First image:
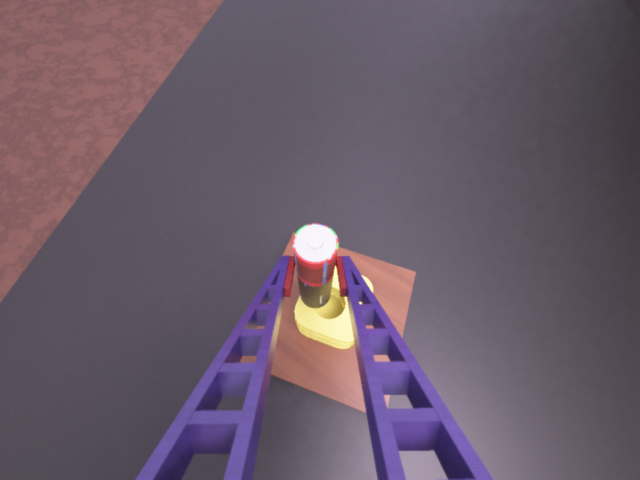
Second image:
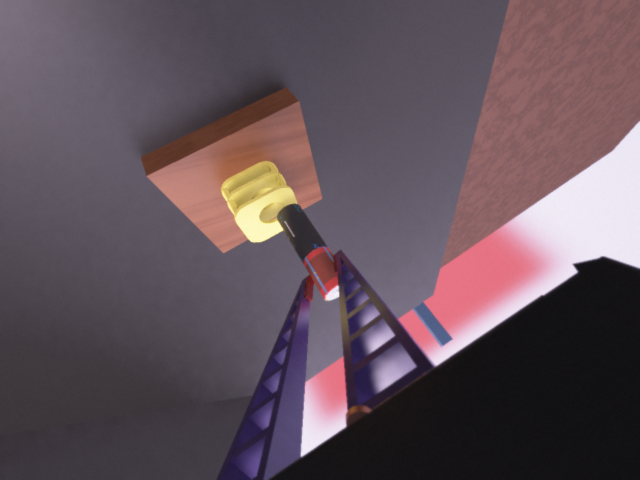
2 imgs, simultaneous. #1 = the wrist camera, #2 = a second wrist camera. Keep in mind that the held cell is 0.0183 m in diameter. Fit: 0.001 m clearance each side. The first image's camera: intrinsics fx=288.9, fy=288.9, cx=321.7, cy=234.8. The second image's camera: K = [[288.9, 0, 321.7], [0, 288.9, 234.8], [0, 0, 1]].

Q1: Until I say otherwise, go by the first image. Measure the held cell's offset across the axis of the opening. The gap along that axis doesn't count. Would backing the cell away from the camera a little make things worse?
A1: Yes
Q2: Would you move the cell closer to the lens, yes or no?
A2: Yes
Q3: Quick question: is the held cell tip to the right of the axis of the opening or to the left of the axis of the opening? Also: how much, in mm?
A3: 9 mm left
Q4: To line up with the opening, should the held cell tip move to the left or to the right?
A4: Right
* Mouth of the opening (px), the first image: (329, 302)
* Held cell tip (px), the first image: (315, 293)
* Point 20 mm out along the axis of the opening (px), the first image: (330, 292)
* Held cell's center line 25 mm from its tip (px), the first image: (315, 278)
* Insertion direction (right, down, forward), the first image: [-0.02, 0.49, 0.87]
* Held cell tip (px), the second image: (288, 213)
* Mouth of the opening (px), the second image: (273, 213)
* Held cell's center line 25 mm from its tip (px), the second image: (305, 240)
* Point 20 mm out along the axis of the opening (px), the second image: (285, 234)
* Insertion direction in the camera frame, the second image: [-0.49, -0.72, 0.49]
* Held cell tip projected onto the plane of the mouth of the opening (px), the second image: (284, 207)
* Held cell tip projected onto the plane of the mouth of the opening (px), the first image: (315, 296)
